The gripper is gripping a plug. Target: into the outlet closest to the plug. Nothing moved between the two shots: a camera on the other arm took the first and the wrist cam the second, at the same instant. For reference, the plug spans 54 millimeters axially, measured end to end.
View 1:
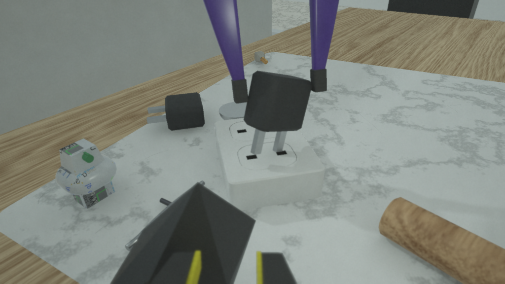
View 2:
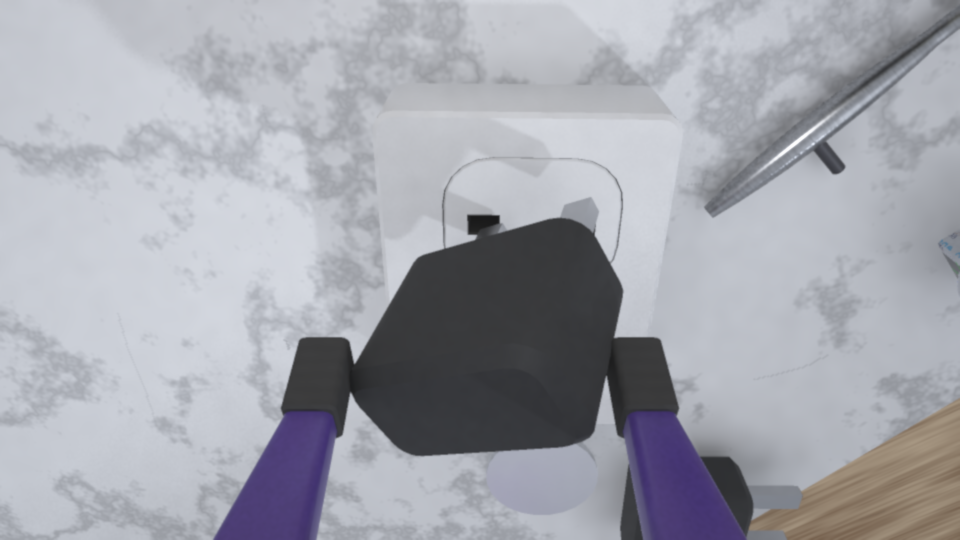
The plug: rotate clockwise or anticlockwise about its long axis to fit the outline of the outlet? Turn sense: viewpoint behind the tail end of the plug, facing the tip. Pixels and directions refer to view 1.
clockwise

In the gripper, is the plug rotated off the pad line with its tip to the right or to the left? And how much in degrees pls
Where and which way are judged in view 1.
17 deg left

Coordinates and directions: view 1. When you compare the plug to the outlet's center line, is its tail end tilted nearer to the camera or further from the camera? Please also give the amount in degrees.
16 deg further

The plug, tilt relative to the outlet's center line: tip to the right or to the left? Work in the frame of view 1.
left

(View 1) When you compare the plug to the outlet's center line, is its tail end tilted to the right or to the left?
right

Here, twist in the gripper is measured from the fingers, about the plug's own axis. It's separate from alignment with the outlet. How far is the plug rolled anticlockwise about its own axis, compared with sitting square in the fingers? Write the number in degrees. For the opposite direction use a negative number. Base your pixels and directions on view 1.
+31

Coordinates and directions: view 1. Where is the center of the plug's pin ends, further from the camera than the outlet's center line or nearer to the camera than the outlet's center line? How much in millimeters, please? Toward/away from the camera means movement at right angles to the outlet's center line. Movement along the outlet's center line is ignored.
4.0 mm nearer
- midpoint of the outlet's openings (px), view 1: [266, 155]
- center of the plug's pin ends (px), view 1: [266, 152]
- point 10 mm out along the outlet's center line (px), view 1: [266, 143]
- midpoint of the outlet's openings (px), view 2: [531, 225]
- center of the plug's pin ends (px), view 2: [537, 219]
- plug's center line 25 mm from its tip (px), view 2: [506, 296]
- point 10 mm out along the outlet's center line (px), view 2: [533, 246]
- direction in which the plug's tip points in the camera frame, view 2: [0.30, -0.65, 0.70]
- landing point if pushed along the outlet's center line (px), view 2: [536, 210]
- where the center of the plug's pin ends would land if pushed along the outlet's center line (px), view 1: [266, 158]

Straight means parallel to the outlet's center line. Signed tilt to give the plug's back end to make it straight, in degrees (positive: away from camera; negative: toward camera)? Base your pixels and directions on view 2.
-10°
